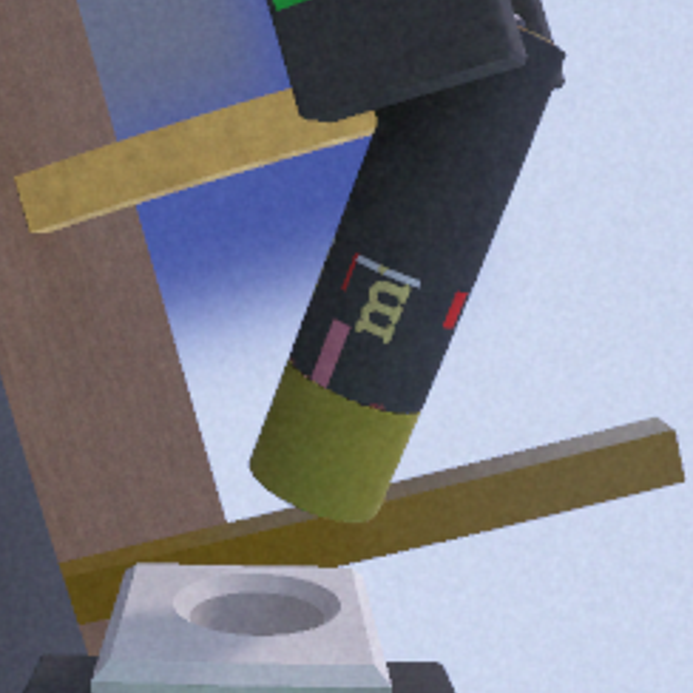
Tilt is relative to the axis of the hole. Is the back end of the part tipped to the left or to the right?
right
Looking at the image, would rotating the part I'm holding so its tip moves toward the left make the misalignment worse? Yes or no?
Yes
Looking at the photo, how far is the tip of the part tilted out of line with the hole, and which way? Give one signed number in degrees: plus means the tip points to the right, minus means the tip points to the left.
-19°
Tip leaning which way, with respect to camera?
Away from the camera.
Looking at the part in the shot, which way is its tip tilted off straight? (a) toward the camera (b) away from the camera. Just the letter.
b
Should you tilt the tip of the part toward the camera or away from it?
toward
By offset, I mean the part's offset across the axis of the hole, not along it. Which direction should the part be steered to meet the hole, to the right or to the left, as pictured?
It should be steered to the left.
